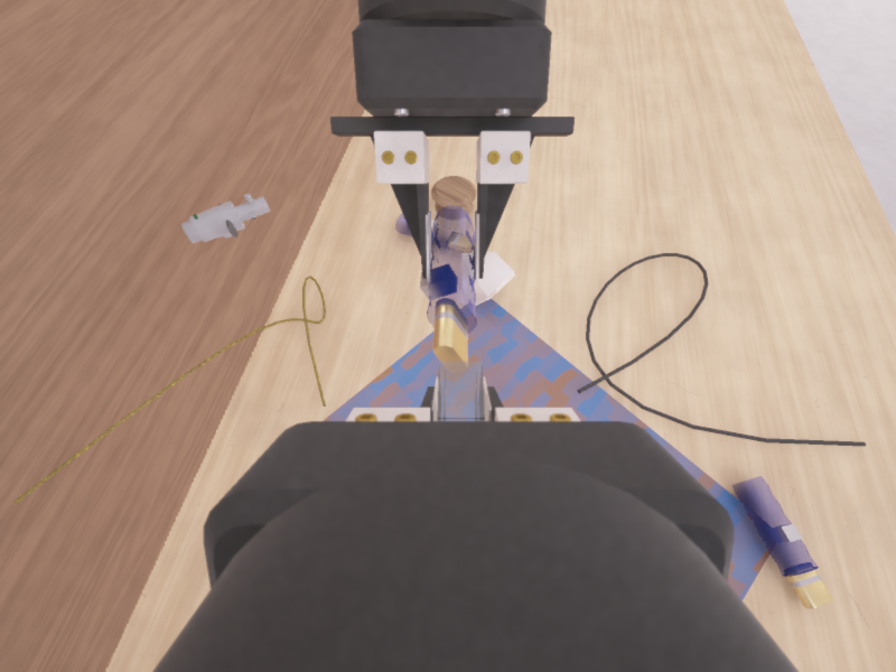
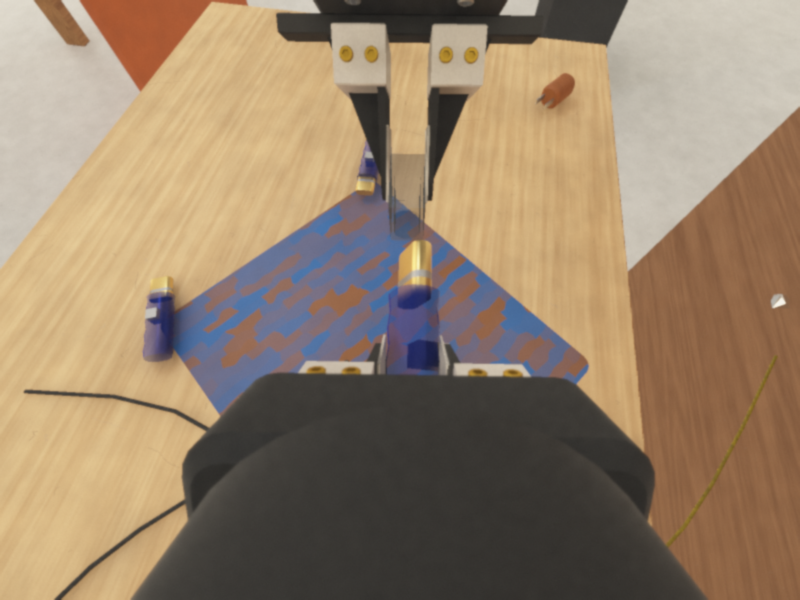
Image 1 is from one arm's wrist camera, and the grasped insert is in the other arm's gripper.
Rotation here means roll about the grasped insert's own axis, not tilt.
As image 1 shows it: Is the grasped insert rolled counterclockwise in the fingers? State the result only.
Yes
